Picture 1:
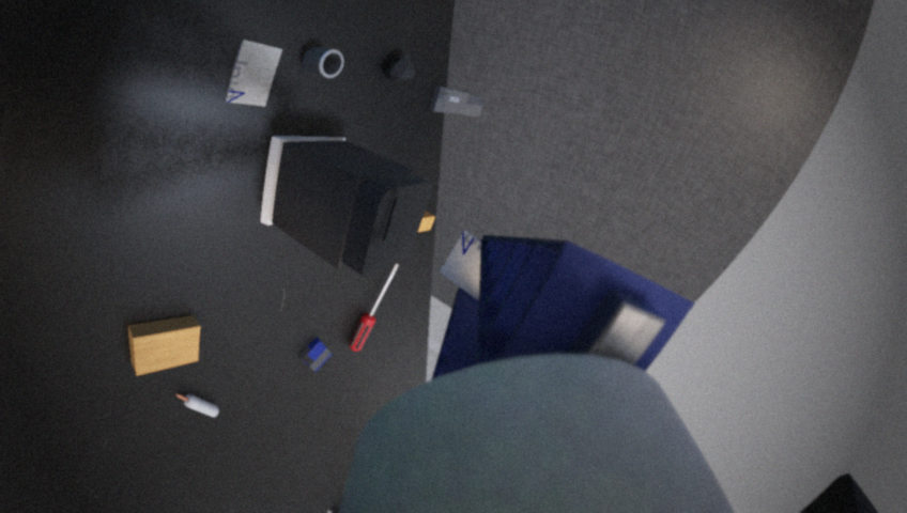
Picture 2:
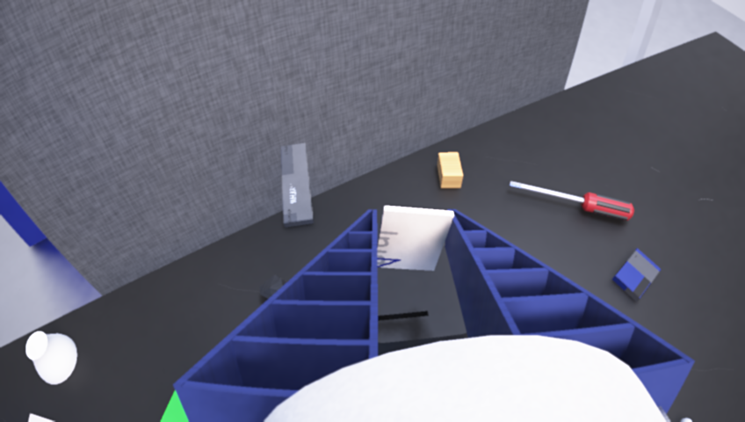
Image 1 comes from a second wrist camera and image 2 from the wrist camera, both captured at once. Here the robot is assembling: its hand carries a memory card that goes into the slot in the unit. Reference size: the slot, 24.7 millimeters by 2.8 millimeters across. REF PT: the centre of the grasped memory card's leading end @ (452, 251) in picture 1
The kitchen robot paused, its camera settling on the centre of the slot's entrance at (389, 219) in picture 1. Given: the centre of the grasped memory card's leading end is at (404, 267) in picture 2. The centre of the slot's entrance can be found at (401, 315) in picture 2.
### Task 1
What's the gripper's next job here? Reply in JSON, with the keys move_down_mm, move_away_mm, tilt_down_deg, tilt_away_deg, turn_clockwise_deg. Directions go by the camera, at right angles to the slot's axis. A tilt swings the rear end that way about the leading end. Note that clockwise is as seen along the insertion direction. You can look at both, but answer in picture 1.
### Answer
{"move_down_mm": 0.4, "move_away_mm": -1.0, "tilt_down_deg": -8, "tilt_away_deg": -2, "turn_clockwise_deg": -5}
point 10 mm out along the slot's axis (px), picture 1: (405, 227)
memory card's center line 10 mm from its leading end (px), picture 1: (469, 263)
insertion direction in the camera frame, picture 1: [-0.86, -0.46, 0.24]
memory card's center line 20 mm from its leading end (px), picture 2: (413, 233)
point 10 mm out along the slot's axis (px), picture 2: (402, 304)
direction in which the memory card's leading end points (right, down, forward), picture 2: [-0.11, 0.70, 0.71]
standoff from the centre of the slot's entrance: 36.0 mm
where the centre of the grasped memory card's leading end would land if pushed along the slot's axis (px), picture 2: (401, 313)
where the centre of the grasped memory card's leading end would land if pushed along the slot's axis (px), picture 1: (390, 219)
